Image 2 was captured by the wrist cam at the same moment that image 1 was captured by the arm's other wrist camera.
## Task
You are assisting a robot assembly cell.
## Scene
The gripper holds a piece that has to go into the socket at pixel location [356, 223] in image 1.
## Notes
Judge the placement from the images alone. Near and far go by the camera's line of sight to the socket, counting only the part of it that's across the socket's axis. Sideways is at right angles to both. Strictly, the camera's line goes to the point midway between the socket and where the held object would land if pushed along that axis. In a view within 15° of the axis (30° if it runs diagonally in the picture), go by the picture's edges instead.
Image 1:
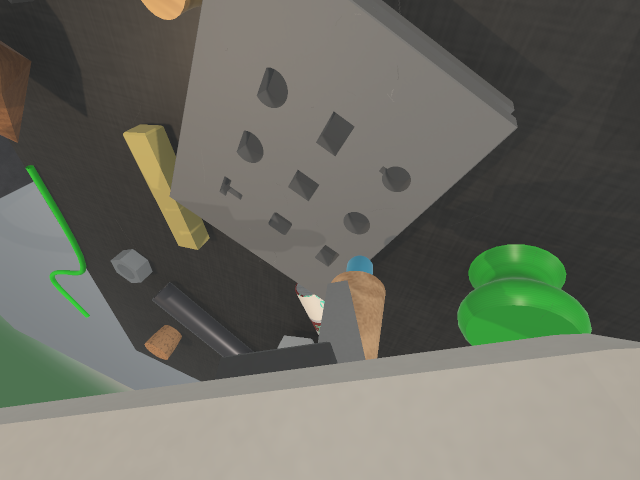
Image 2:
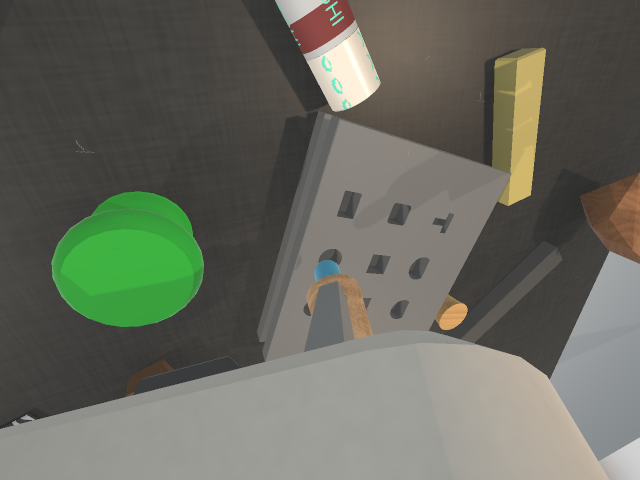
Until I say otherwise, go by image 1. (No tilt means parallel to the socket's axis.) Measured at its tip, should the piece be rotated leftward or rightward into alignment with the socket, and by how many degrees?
Rightward, 10.0°
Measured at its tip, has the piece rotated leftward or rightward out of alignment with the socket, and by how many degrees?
Leftward, 10.0°
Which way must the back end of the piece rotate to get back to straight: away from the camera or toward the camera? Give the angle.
Away from the camera, 6.9°
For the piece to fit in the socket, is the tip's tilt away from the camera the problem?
Yes
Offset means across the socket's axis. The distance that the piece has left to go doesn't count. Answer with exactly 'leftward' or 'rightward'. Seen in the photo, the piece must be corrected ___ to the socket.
leftward
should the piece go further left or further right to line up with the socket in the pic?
further left
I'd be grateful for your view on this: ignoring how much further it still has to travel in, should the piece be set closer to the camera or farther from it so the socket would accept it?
closer
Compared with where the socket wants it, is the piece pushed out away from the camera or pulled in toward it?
Pushed out
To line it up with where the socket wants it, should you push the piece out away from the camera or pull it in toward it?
Pull in
